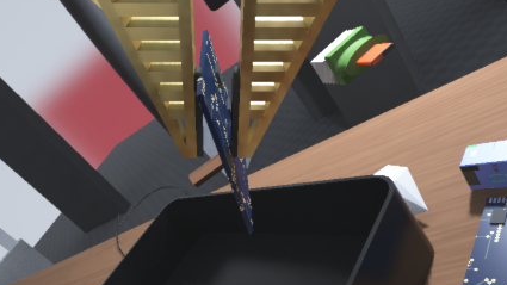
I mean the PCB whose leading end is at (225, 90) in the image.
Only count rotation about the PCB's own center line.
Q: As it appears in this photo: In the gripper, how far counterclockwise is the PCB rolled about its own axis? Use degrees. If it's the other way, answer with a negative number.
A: +18
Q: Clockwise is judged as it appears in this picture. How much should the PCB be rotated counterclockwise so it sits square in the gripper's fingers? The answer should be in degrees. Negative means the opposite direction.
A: -18
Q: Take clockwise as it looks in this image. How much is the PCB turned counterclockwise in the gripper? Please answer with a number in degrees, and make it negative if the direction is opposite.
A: +18
